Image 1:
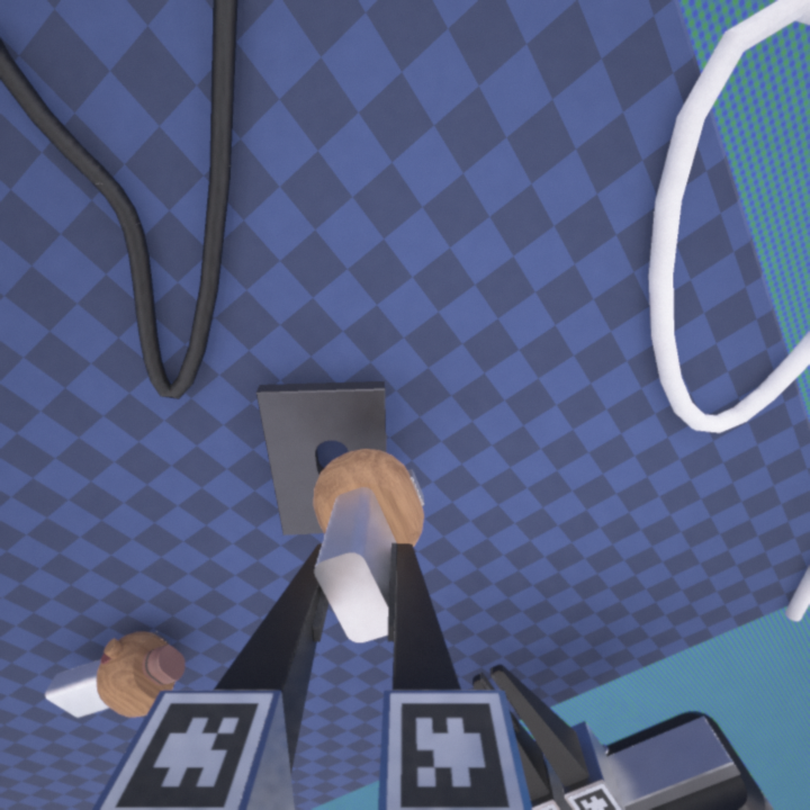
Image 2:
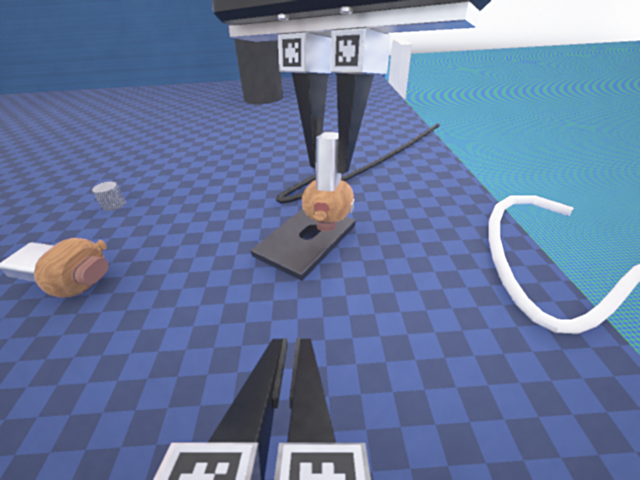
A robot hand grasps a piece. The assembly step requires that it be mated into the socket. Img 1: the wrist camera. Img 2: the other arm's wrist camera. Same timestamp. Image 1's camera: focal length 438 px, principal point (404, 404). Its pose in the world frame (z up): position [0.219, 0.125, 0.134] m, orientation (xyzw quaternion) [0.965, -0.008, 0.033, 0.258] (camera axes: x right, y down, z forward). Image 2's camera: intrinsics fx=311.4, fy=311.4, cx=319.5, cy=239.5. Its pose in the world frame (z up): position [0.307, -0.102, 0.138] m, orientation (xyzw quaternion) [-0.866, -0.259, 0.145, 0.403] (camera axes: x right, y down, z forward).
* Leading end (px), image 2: (327, 225)
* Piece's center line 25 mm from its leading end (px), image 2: (328, 187)
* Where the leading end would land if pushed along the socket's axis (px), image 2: (327, 238)
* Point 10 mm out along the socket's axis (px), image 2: (309, 219)
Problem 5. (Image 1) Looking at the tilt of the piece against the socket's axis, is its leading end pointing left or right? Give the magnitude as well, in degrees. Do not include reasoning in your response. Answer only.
5° right
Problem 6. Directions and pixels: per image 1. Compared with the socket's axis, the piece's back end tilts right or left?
Left
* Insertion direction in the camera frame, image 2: [0.04, 0.77, 0.63]
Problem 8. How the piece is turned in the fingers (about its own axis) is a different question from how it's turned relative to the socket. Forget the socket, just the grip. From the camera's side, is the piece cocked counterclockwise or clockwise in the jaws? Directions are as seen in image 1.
counterclockwise
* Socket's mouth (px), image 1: (332, 461)
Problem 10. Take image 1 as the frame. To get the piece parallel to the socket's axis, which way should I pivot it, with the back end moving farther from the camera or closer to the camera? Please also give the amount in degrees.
12° farther
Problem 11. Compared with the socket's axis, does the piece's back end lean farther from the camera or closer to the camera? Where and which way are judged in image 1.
Closer
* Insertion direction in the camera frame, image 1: [-0.07, -0.50, 0.86]
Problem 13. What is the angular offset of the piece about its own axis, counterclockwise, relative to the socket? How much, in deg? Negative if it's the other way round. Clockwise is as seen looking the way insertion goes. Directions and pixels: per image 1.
21
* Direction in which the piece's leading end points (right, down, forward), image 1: [0.00, -0.30, 0.95]
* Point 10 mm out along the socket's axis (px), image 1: (330, 479)
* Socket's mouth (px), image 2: (310, 231)
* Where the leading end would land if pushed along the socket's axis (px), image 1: (373, 460)
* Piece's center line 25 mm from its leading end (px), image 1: (367, 521)
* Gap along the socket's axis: 0.0110 m
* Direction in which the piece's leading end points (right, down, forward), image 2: [-0.02, 0.89, 0.45]
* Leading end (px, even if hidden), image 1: (373, 480)
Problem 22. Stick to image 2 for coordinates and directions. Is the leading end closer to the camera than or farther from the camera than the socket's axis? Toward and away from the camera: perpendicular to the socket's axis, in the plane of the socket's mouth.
Closer
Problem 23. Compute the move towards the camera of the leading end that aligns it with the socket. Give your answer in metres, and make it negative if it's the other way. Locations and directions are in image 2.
-0.0088
